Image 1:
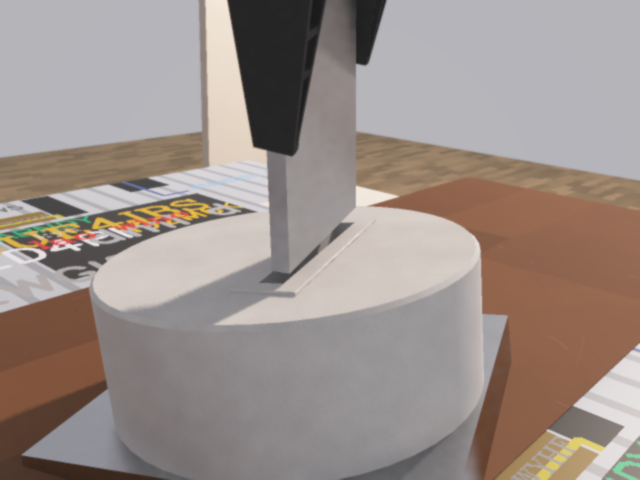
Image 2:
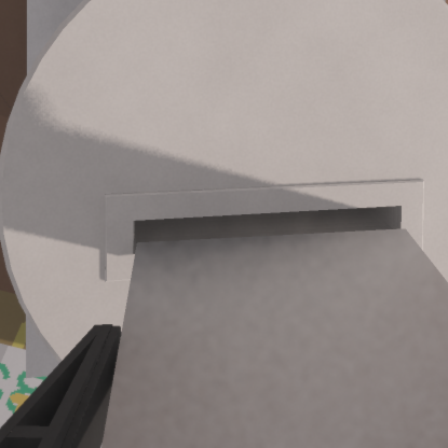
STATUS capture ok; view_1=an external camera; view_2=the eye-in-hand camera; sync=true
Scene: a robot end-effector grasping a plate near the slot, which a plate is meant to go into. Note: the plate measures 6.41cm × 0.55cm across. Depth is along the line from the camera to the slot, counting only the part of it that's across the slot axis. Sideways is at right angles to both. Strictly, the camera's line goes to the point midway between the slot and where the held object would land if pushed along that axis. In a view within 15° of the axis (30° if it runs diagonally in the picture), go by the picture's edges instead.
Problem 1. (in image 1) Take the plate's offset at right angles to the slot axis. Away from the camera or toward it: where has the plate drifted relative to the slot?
Toward it
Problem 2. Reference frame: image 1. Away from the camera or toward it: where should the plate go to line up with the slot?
Away from it
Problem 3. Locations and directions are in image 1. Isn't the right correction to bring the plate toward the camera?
No
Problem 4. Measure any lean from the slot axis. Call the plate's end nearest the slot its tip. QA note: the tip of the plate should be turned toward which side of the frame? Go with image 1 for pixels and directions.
Right
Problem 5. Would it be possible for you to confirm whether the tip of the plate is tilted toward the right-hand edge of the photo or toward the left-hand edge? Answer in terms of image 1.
It is tilted toward the left-hand edge.
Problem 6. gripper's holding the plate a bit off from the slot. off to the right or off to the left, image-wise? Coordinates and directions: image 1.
to the right
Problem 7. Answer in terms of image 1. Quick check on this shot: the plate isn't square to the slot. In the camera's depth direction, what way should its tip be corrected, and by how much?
Toward the camera, 5°
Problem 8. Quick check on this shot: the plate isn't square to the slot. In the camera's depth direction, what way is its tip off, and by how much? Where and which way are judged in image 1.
Away from the camera, 5°
